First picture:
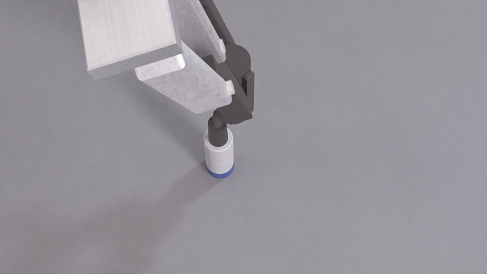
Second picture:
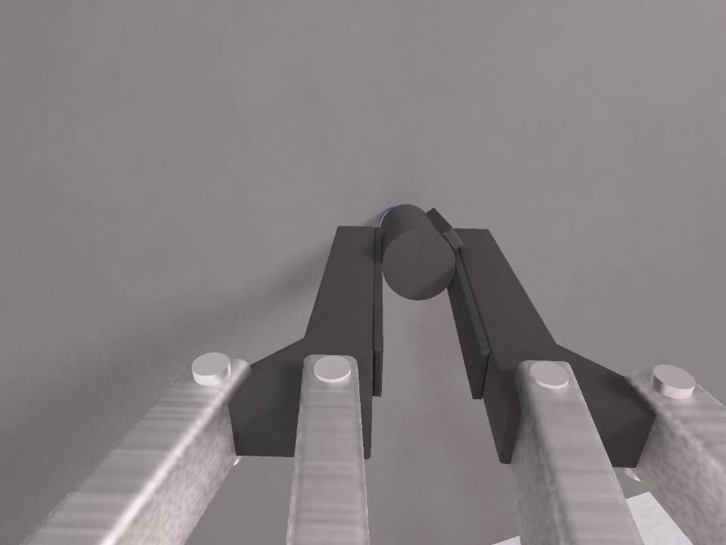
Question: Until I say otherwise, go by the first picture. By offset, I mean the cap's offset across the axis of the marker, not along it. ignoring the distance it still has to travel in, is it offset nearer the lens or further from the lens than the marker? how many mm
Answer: further from the lens, 1.0 mm

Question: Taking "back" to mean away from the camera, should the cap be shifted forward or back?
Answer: forward

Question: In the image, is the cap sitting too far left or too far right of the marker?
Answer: Right

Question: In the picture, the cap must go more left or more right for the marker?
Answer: More left
